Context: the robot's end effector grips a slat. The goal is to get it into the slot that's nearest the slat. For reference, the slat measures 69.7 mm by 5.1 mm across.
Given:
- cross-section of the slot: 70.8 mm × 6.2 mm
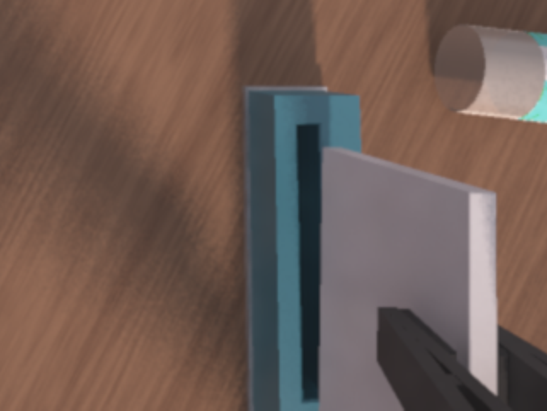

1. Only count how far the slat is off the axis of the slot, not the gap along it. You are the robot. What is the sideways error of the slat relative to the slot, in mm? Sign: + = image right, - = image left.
+3 mm
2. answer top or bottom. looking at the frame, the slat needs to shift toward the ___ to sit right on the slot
top
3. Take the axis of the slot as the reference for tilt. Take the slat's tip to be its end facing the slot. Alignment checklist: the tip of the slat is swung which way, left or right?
left
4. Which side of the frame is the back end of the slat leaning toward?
Right
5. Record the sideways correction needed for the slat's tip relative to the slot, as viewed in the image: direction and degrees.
Right, 5°
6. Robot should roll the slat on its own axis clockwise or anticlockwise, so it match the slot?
anticlockwise
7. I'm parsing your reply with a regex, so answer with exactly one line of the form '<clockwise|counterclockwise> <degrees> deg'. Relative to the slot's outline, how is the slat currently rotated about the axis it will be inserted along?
clockwise 2 deg
